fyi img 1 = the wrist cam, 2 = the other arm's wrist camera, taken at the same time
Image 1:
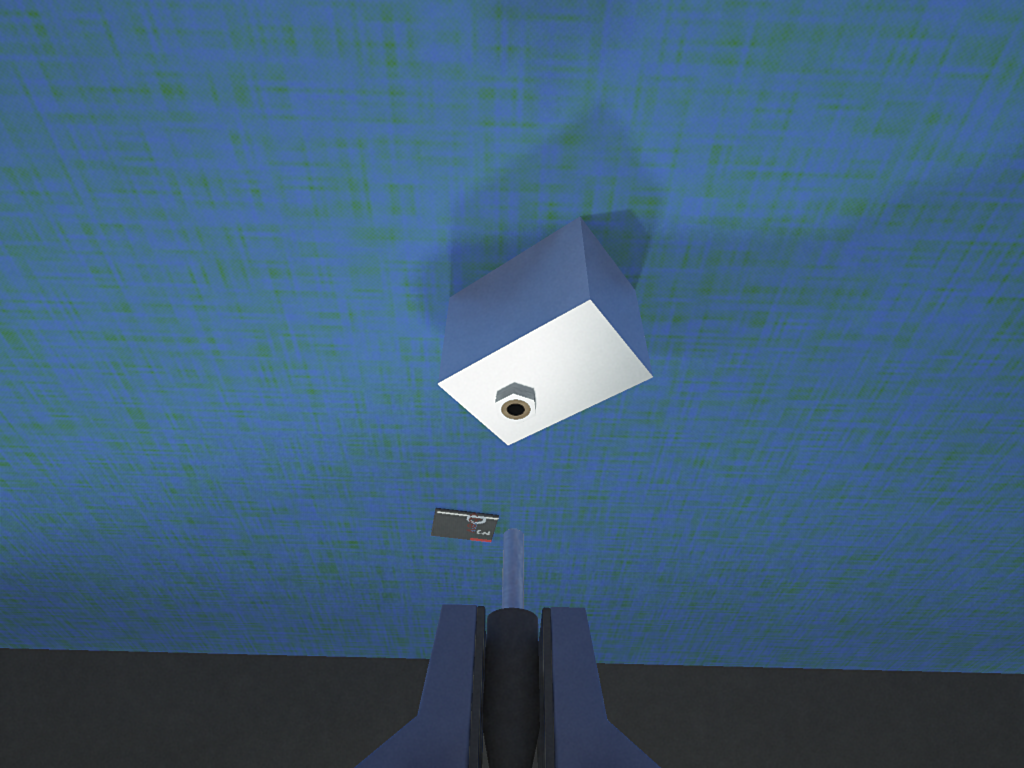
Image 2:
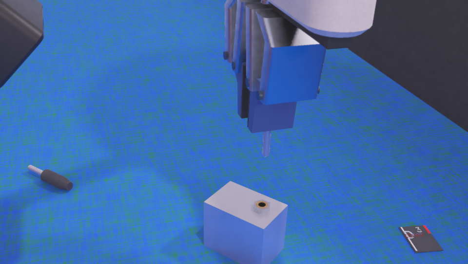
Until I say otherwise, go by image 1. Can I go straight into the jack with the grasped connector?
Yes. It's lined up and straight, so slide it straight in.

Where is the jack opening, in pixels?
(515, 409)

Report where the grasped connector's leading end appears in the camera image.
(513, 532)

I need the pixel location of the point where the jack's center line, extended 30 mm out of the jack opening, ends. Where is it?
(514, 518)

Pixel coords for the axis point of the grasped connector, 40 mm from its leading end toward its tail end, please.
(510, 757)

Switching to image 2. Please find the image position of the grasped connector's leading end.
(265, 155)

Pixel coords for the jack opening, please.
(262, 204)

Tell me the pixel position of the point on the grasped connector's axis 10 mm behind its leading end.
(266, 139)

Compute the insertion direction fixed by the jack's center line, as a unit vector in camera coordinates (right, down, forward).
[-0.03, 0.88, 0.48]

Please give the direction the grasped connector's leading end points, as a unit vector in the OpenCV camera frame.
[-0.03, 0.87, 0.48]

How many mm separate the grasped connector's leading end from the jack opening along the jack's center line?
33.2 mm

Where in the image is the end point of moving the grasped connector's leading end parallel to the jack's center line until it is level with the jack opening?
(262, 204)

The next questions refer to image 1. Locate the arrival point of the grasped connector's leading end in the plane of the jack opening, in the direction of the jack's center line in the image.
(515, 409)
